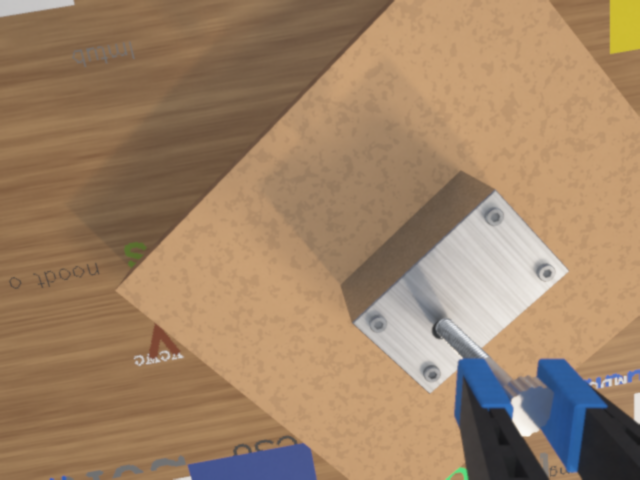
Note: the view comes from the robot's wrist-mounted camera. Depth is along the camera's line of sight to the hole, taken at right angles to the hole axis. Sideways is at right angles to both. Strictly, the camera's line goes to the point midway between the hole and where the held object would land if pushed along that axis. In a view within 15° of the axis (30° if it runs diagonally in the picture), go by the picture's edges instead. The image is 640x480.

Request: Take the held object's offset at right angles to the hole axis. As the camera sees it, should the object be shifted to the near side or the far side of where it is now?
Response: the far side

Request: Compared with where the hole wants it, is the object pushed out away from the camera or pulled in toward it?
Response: Pulled in

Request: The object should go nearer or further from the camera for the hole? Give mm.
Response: Further, 1.8 mm.

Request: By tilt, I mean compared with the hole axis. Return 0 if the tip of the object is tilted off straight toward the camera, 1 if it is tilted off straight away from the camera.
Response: 0

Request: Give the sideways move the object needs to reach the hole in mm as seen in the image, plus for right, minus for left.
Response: -1.2 mm

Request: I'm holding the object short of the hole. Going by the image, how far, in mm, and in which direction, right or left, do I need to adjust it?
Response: 1.2 mm, left

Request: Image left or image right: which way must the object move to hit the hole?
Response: Image left

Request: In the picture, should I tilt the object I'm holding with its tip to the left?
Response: No

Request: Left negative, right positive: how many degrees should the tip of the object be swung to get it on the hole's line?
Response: 8°

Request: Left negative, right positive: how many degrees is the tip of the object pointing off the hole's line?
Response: -8°
